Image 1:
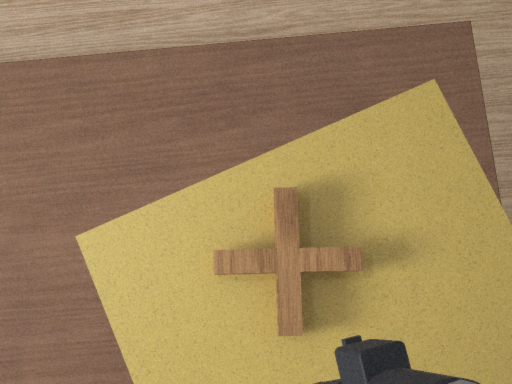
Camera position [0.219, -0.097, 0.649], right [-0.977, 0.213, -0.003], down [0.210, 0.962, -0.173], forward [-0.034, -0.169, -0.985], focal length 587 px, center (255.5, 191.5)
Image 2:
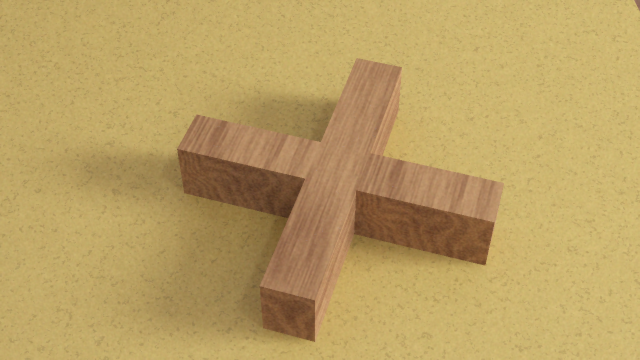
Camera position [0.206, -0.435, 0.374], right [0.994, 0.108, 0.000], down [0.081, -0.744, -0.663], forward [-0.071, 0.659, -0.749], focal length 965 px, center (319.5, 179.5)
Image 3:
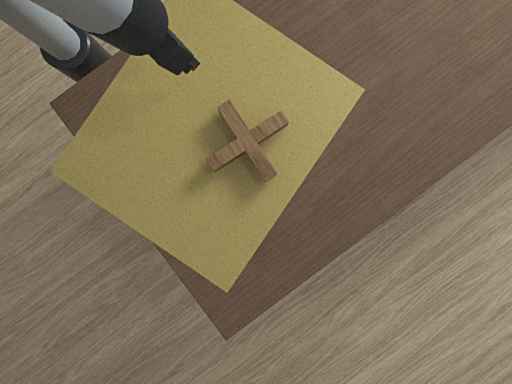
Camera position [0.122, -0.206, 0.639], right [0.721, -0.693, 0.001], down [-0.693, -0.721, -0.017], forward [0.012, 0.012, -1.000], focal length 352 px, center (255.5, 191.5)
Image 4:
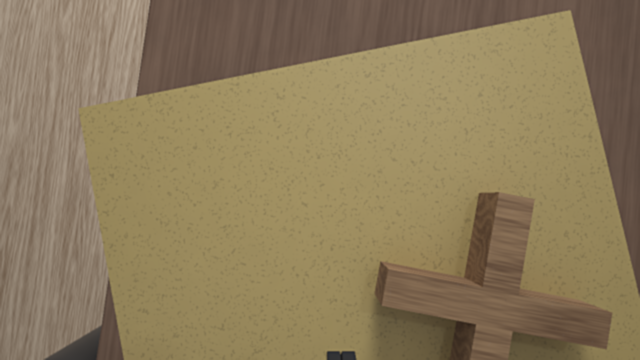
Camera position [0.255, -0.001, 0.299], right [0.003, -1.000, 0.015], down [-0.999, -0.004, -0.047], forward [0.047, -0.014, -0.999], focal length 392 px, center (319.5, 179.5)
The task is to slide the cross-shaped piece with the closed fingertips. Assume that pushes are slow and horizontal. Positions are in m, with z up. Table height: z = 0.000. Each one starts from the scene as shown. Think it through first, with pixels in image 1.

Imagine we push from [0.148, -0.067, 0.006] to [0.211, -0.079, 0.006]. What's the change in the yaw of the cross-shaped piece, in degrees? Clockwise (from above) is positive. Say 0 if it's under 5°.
Center of mass: [287, 260]
Path: [328, 307] to [268, 309]
Looking along the push, its line passes 0.051 m left of the center of mass.
Pushing on the left turns it clockwise.
Answer: 27

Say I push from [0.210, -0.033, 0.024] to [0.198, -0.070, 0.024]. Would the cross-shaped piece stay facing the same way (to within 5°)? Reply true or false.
Center of mass: [287, 260]
Path: [280, 354] to [283, 315]
The line of the push goes through the center of mass.
That leaves almost no lever to turn it.
Answer: true

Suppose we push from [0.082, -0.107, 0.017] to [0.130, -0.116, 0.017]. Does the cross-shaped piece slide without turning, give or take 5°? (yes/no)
Center of mass: [287, 260]
Path: [381, 257] to [335, 258]
Looking along the push, its line passes 0.001 m right of the center of mass.
That leaves almost no lever to turn it.
Answer: yes

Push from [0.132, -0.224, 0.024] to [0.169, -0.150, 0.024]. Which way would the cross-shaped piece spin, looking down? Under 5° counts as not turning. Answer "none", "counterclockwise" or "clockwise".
Center of mass: [287, 260]
Path: [311, 162] to [293, 235]
Looking along the push, its line passes 0.001 m right of the center of mass.
The fingertip meets that side 74° from head-on, so it slides along it, and the force ends up right of the center of mass.
That turns it counterclockwise.
Answer: counterclockwise

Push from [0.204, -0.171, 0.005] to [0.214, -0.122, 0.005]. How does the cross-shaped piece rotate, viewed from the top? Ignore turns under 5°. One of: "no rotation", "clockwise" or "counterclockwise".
Center of mass: [287, 260]
Path: [256, 224] to [257, 271]
Looking along the push, its line passes 0.032 m right of the center of mass.
Pushing on the right turns it counterclockwise.
Answer: counterclockwise
